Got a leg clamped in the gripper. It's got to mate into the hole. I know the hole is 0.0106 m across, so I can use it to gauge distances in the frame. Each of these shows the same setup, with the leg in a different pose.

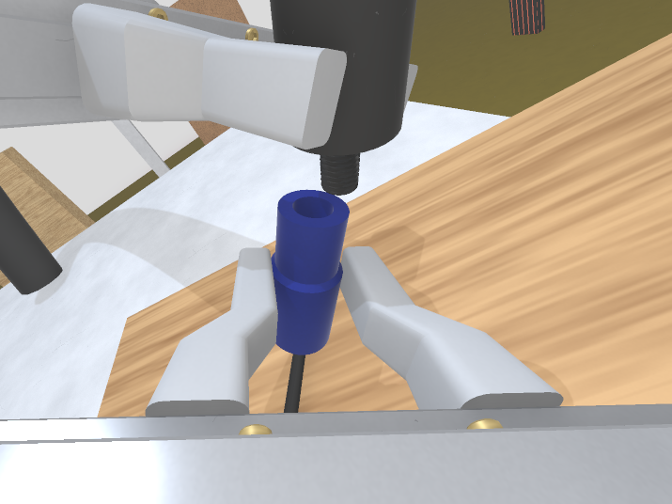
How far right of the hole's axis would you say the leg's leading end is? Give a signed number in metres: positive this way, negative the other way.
0.006

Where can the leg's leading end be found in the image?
(339, 184)

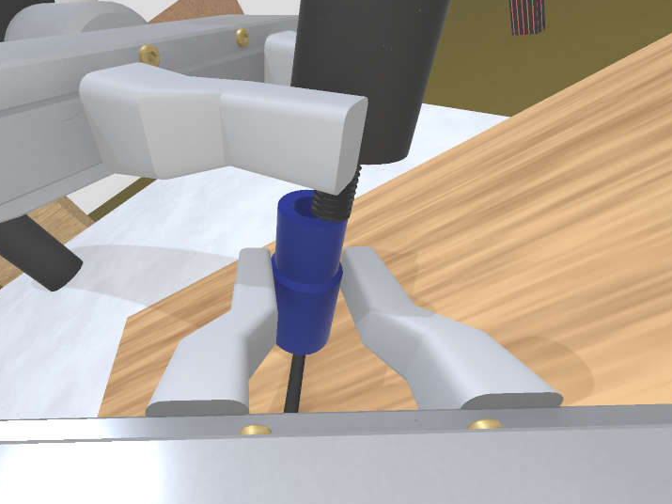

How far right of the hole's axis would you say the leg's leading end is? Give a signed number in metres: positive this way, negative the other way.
0.005

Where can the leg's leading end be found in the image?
(330, 212)

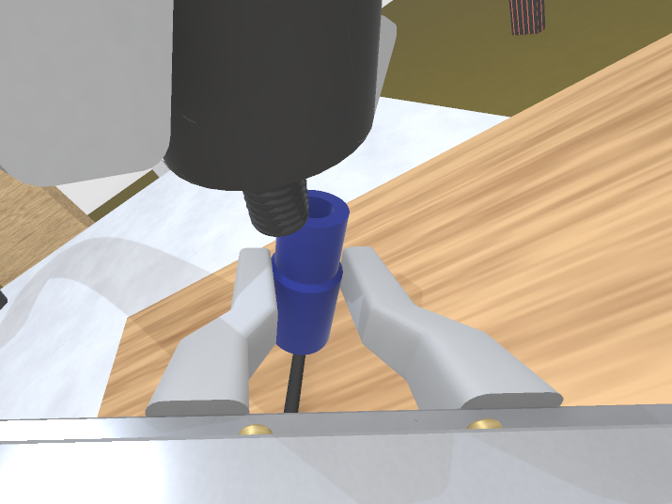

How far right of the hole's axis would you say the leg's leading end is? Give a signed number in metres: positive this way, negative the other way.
-0.007

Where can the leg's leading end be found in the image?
(279, 215)

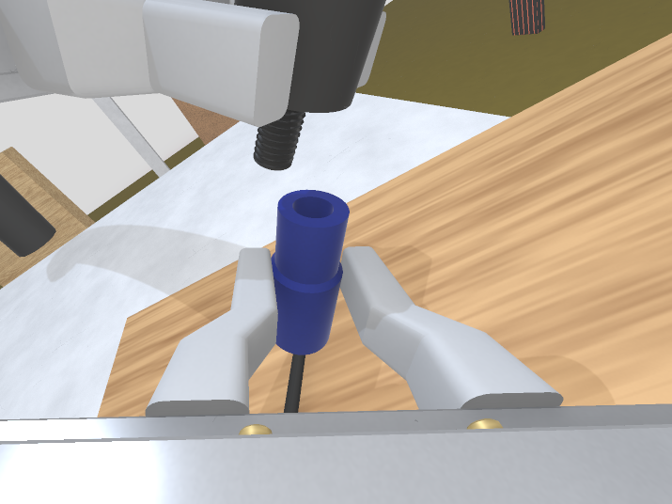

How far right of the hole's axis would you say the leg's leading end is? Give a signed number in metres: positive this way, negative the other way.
-0.011

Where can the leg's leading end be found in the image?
(272, 160)

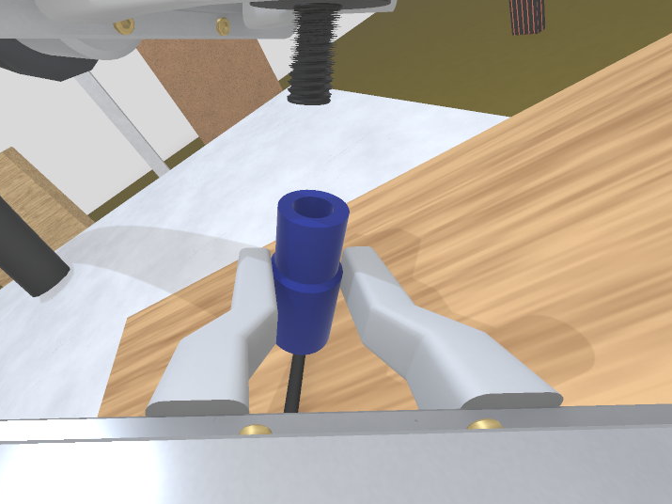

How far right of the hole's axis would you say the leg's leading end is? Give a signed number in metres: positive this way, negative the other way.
-0.004

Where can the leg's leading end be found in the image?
(308, 101)

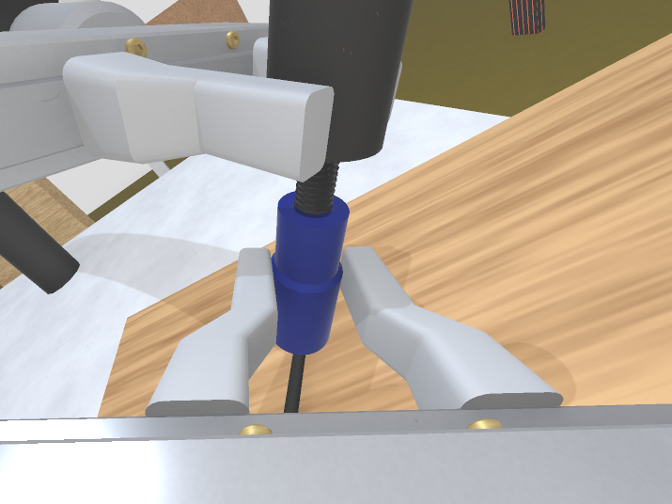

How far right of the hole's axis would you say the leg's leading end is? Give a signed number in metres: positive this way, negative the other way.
0.000

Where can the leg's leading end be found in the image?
(313, 205)

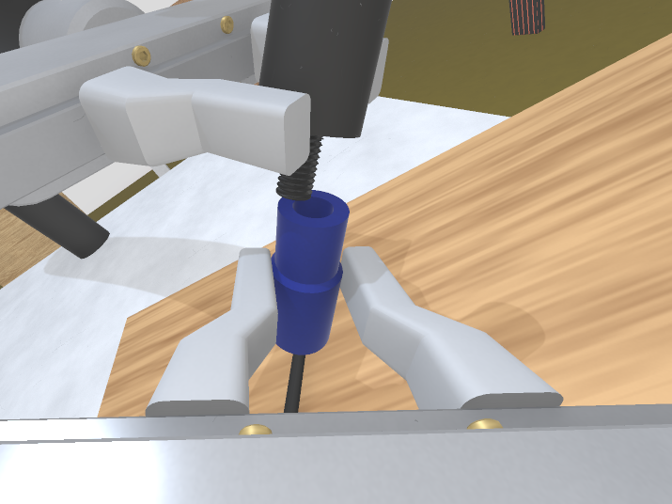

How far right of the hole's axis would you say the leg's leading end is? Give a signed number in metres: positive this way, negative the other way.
-0.006

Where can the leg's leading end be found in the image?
(293, 194)

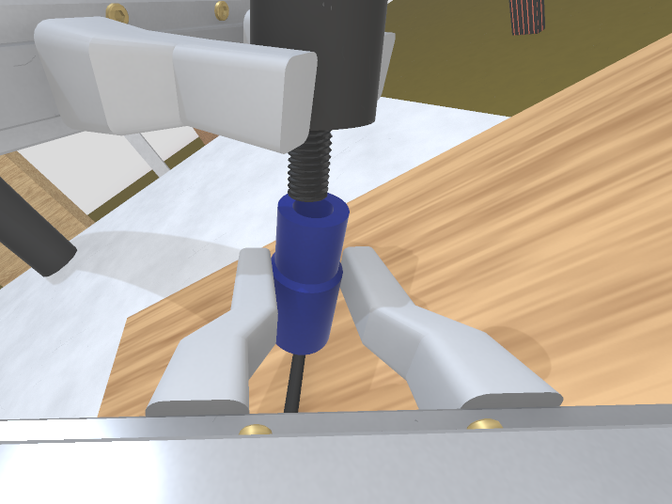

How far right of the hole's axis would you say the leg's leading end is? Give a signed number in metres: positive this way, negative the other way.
-0.002

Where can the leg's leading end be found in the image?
(307, 194)
